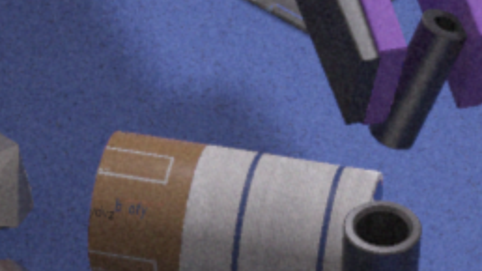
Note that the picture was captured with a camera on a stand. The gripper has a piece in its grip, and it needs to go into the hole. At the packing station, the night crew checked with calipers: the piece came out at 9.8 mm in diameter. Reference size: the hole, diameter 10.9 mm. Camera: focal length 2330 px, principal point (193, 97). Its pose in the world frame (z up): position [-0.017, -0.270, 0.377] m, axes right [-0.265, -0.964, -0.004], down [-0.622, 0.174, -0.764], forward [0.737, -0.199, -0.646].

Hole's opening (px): (382, 226)
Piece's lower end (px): (391, 134)
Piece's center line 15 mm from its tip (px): (420, 76)
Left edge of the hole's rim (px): (355, 224)
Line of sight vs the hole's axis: 47°
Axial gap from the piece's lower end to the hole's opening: 23.9 mm
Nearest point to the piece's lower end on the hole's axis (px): (388, 137)
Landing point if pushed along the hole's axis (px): (385, 222)
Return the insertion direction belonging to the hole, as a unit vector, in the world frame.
[0.00, 0.00, -1.00]
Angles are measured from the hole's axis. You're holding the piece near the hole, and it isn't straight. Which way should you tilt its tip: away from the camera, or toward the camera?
away
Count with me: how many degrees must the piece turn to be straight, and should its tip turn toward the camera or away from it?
6 degrees, away from the camera.
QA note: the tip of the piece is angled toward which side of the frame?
Left
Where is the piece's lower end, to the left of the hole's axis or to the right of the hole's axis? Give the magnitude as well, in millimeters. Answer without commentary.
Right, 0.5 mm
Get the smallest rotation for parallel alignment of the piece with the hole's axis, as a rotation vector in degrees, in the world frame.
[-20, 1, 0]
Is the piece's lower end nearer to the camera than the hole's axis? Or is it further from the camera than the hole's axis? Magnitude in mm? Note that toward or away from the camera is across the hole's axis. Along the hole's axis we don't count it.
Further, 1.0 mm
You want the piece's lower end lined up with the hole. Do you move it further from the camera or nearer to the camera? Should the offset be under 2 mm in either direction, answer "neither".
neither
